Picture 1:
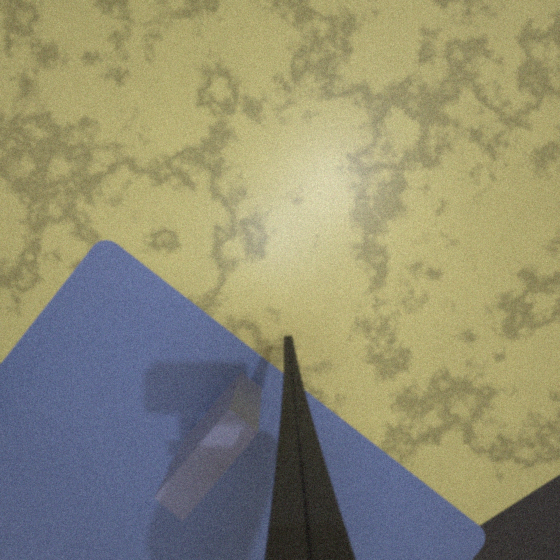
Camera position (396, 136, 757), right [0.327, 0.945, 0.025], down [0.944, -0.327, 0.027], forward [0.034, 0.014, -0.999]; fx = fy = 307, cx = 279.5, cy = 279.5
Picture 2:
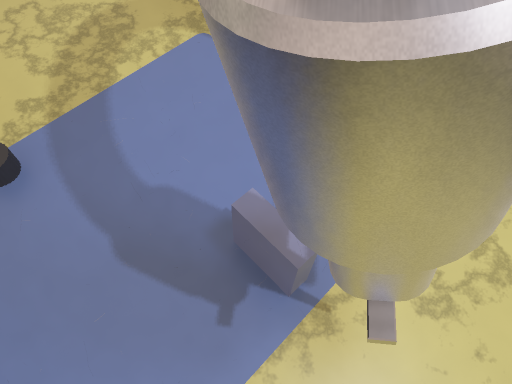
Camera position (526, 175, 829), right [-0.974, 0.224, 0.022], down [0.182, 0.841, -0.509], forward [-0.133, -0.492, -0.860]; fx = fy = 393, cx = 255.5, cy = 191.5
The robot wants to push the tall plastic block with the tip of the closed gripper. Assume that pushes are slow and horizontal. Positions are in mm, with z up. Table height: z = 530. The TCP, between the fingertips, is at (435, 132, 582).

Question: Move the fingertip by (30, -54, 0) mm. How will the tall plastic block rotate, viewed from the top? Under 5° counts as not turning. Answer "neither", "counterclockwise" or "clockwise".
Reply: counterclockwise

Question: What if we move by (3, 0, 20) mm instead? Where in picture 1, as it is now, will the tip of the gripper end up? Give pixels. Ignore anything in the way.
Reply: (291, 351)

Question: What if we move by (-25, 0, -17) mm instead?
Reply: (273, 295)

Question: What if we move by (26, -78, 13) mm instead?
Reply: (166, 437)

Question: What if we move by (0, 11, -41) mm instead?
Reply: (299, 320)

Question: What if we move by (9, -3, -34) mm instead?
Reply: (285, 340)

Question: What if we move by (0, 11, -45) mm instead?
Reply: (299, 319)

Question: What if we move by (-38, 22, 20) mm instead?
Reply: (307, 262)

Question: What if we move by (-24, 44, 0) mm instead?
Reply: (346, 273)
